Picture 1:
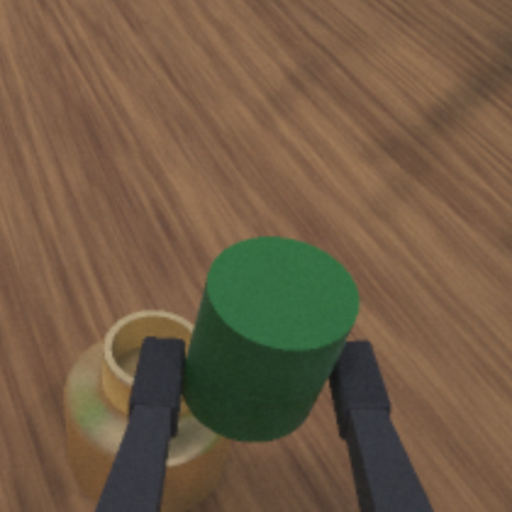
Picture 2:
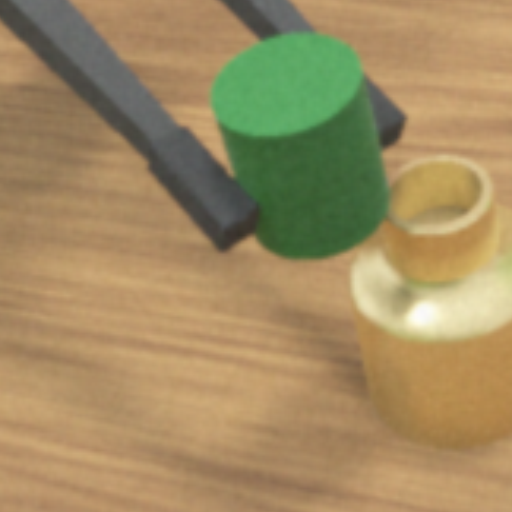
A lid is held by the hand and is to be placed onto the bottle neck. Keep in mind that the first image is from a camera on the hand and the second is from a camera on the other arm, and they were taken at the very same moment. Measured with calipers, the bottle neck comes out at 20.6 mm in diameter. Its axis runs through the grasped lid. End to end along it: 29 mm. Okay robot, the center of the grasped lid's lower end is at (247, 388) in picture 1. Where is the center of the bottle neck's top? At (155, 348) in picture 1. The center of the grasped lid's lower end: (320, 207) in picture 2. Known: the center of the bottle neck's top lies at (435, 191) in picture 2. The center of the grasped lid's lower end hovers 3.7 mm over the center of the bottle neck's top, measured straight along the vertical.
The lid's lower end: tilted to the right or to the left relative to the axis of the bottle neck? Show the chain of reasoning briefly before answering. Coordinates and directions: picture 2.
Lower end at (320, 207)
20 mm back along its center line: (297, 122)
If it were straight, that would be at (301, 116)
The difference has a component of 5.3 px to the left
At about 6.13 px/mm, that's 5.3 / 6.13 = 0.9 mm
Its top leans asin(0.9 / 20) = 3° that way, so its lower end points to the right
So: right
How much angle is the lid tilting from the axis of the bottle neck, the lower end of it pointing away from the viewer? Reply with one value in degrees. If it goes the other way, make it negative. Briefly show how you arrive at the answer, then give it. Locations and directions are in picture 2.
If it were straight, the lid would be seen about 49° from end-on
It's seen about 46° from end-on
Its top leans 49 - 46 = 3° toward the viewer, so its lower end points away from the viewer
So: 3
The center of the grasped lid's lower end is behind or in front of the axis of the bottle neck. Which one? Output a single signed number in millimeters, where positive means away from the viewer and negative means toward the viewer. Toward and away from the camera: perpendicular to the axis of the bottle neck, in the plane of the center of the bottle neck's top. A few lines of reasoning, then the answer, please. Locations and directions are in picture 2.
Picture 2: lower end at (320, 207), bottle neck at (435, 191)
Picture 1: lower end at (247, 388), bottle neck at (155, 348)
Let g be the gap along the axis, d the offset away from picture 2's camera, and s the offset to the right in picture 2
s ≈ -20.2 mm
In picture 2 it looks 0.5 mm out along the axis: 0.75 g + 0.66 d + 0.04 s = 0.5
In picture 1 it looks -6.6 mm out along the axis: 0.58 g - 0.64 d + 0.51 s = -6.6
Solving: g = 3.8 mm, d = -2.3 mm
So: -2.3
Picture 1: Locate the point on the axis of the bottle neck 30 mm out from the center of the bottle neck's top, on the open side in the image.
(162, 248)
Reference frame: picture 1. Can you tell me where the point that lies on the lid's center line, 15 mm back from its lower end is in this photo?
(265, 341)
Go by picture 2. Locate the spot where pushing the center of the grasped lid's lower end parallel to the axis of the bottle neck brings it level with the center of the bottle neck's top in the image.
(324, 223)
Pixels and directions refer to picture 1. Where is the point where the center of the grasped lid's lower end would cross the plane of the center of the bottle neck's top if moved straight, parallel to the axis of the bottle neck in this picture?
(245, 398)
